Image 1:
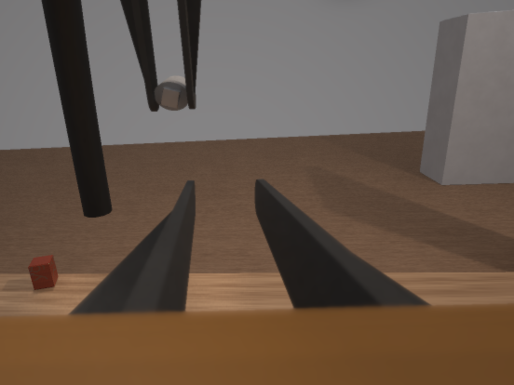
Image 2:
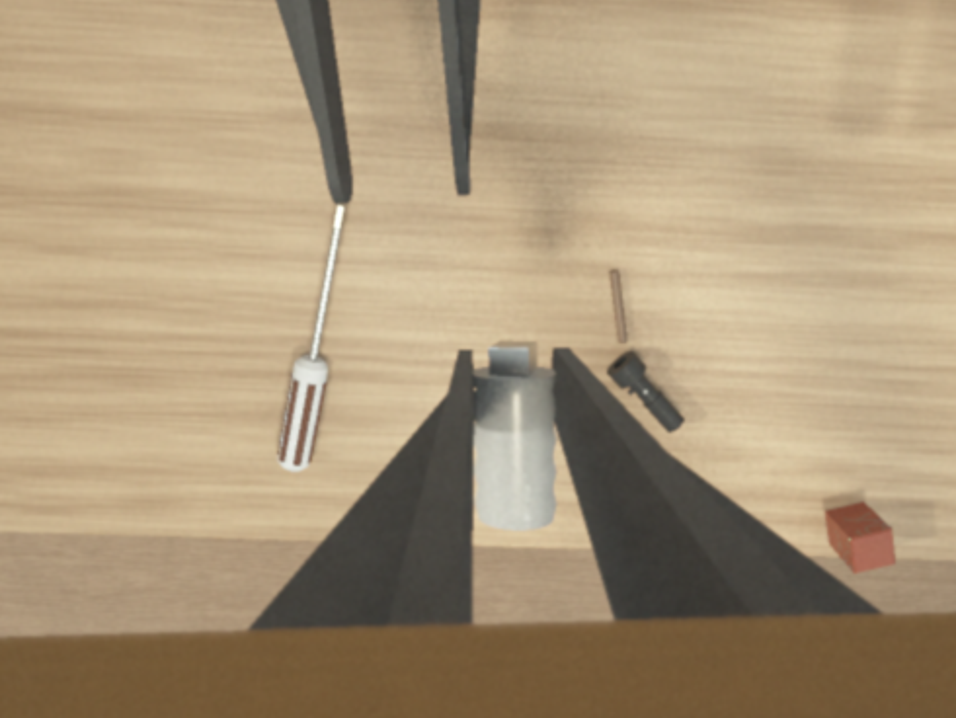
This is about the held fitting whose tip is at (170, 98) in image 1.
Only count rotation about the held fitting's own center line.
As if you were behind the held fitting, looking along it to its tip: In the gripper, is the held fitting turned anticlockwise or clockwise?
anticlockwise
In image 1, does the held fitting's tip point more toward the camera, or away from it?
toward
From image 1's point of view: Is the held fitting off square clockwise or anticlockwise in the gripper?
clockwise
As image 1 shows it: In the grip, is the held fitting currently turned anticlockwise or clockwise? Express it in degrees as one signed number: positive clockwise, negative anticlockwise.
+17
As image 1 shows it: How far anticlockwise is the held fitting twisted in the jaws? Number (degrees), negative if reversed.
-17
